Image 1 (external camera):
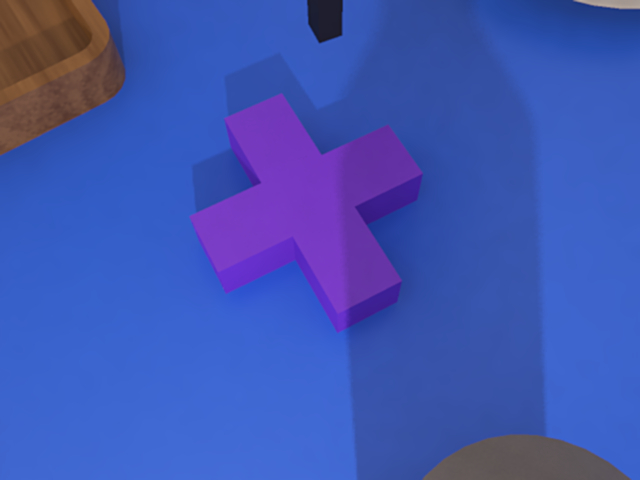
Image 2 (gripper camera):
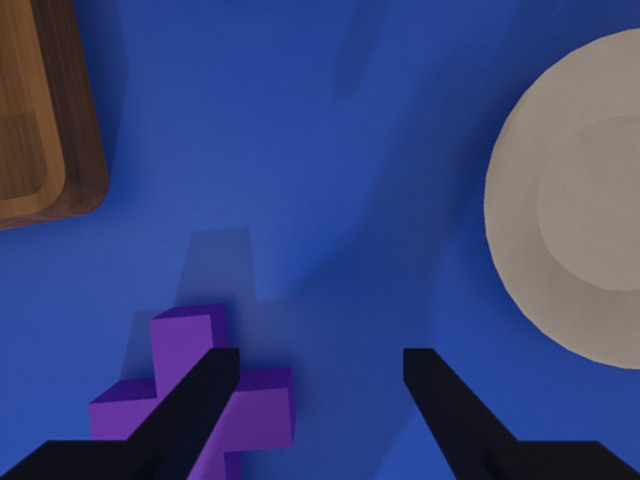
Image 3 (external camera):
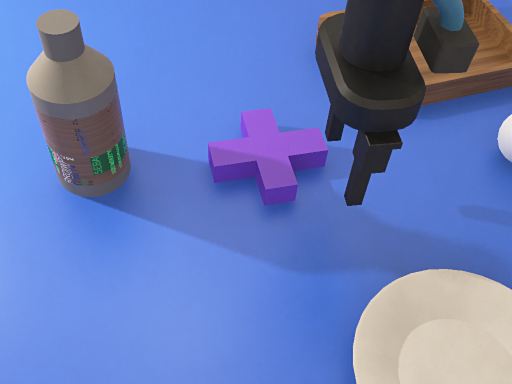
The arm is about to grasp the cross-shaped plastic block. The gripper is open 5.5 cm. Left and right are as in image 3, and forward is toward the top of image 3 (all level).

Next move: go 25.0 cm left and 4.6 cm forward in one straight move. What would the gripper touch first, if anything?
The bottle
